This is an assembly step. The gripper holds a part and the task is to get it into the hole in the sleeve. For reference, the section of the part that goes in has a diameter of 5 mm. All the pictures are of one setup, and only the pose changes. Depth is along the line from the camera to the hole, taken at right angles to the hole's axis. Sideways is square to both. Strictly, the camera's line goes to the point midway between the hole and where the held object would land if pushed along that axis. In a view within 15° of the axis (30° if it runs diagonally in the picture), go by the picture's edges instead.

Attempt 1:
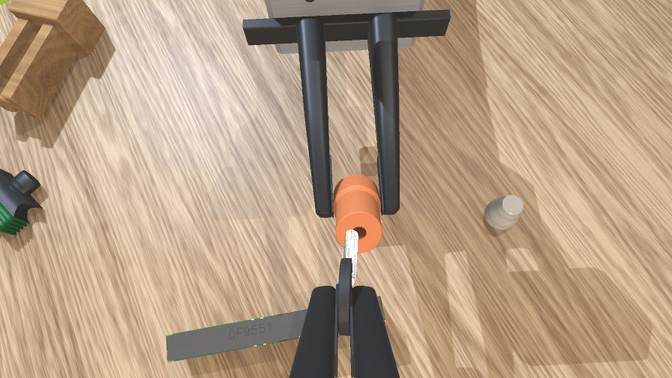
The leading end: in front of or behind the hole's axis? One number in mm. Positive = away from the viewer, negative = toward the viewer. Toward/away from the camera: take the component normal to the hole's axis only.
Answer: -2

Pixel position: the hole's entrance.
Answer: (359, 233)

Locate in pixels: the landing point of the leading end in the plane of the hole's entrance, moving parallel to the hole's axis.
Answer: (351, 229)

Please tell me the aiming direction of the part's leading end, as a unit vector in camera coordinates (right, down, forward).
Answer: [0.08, -0.38, 0.92]

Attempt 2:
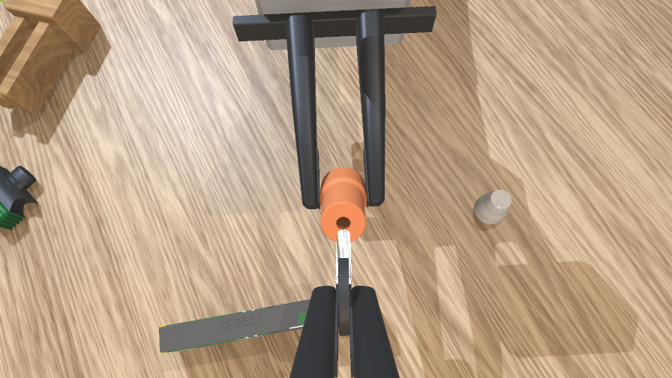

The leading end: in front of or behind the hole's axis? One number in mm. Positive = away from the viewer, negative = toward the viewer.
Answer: 0

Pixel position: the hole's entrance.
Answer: (343, 223)

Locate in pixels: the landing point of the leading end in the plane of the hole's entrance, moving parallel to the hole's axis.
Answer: (343, 223)

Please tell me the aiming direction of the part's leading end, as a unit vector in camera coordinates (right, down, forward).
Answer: [0.01, -0.38, 0.92]

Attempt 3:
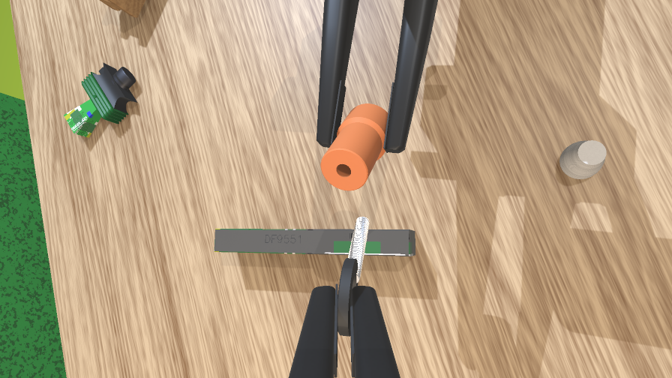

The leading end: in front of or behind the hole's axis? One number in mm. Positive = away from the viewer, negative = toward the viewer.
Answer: 11

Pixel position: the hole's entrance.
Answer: (343, 170)

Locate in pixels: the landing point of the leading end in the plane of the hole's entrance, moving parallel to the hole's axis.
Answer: (368, 209)

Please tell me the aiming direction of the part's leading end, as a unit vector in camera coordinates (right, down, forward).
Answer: [0.17, -0.53, 0.83]

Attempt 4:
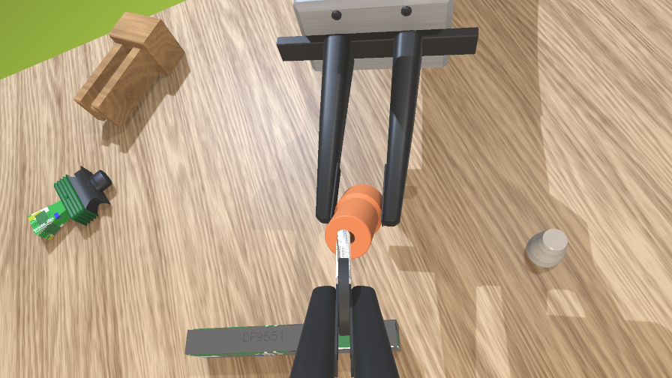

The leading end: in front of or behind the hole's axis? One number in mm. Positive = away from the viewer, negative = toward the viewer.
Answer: -2

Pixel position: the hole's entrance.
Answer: (347, 237)

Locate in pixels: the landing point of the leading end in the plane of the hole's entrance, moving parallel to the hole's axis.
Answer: (345, 231)

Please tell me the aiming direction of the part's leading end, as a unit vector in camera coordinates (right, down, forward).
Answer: [0.01, -0.38, 0.92]

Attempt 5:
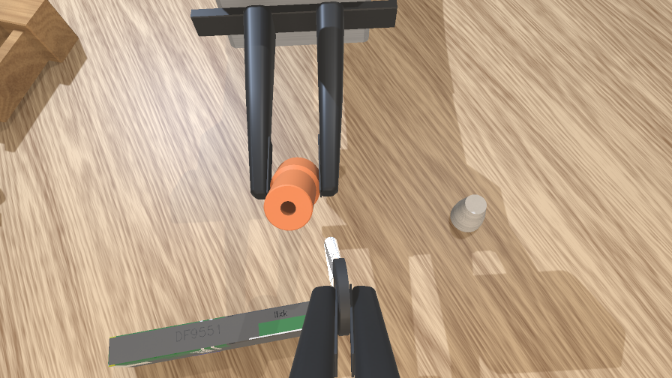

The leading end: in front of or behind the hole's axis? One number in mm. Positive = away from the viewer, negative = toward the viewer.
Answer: 10

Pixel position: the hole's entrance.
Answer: (288, 208)

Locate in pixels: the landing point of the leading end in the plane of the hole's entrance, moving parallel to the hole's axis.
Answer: (330, 241)

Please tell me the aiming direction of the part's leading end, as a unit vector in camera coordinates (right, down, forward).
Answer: [-0.09, -0.30, 0.95]
